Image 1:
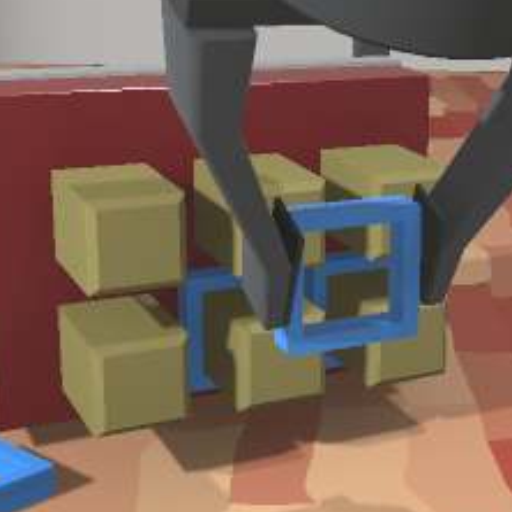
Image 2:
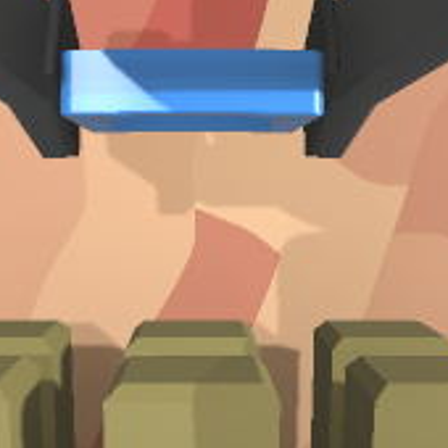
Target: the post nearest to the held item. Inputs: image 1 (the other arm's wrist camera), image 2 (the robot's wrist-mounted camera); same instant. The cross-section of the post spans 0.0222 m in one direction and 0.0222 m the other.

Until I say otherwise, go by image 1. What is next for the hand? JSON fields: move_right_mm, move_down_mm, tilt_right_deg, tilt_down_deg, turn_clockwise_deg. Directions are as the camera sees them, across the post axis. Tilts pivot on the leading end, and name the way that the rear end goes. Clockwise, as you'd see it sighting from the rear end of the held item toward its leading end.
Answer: {"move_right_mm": 0.0, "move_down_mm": -0.3, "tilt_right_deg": 0, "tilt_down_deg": 0, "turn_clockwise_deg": 0}
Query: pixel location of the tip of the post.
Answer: [285, 230]
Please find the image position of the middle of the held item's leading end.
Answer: [340, 268]
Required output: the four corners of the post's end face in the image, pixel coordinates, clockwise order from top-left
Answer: [247, 197], [321, 190], [320, 261], [248, 271]
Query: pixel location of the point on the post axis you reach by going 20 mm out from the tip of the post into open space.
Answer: [317, 251]
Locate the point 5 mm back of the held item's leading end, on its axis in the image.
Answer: [350, 275]
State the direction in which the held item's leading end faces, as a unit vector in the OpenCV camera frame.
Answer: [-0.54, -0.23, 0.81]
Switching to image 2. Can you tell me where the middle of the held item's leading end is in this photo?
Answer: [192, 124]
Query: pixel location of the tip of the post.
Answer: [192, 368]
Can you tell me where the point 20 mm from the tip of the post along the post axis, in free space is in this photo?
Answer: [191, 222]
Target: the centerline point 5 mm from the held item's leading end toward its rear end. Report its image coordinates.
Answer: [192, 87]
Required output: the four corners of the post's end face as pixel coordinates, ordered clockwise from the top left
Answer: [130, 355], [253, 355], [263, 383], [120, 383]
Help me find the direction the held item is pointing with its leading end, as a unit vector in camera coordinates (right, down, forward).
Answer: [0.00, 0.98, 0.19]
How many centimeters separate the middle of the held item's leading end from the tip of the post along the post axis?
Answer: 3.32 cm
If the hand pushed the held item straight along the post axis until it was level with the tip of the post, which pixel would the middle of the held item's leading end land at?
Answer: [192, 368]
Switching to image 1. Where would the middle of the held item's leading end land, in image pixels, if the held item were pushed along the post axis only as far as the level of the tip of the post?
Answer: [285, 231]
